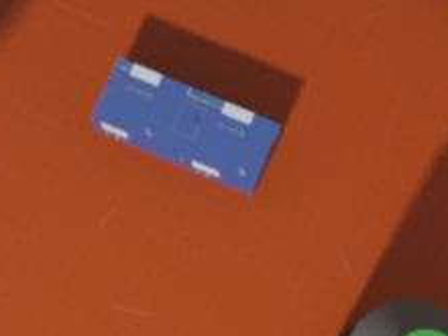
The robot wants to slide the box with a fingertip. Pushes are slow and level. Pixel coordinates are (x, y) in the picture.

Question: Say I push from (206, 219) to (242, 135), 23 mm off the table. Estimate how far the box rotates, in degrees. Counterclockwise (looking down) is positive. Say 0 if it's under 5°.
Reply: 34
